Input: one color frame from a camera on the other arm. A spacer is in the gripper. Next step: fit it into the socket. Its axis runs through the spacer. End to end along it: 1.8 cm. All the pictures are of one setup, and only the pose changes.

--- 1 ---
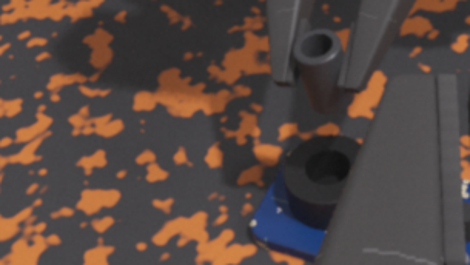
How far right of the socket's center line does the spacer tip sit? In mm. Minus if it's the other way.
3.5

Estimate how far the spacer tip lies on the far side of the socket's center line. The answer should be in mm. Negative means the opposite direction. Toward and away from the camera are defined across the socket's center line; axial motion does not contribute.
-1.9

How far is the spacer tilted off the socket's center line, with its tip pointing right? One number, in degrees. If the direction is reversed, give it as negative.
7

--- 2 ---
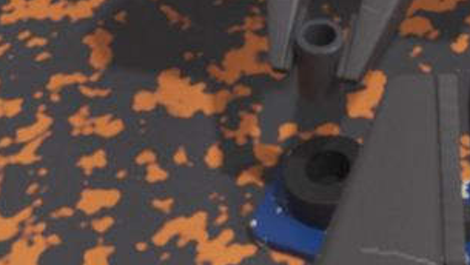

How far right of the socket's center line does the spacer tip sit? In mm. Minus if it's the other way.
1.0

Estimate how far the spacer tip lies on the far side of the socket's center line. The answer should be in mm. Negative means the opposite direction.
2.2

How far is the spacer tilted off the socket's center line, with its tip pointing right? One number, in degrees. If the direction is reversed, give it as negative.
-5

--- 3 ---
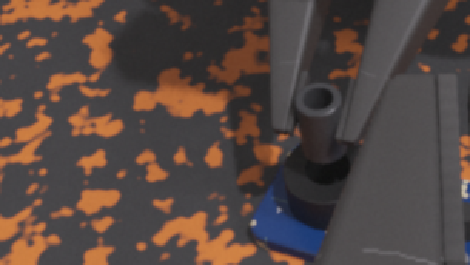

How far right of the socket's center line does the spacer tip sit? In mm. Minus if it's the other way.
0.0

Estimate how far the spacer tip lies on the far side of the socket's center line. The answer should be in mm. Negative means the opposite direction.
0.0

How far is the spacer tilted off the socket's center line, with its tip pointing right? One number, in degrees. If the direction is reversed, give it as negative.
0

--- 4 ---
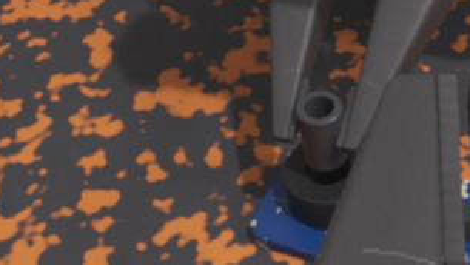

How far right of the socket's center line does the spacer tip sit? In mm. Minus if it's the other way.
0.0

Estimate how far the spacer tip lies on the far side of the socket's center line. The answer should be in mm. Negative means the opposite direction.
0.1

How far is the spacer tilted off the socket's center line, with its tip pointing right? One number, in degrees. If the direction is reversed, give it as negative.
0

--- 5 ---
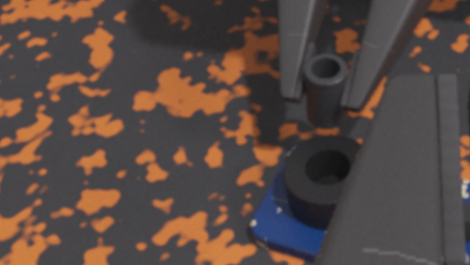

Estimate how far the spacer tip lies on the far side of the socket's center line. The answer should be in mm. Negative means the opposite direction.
18.5

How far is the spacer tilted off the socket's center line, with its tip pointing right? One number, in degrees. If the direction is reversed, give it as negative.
-4
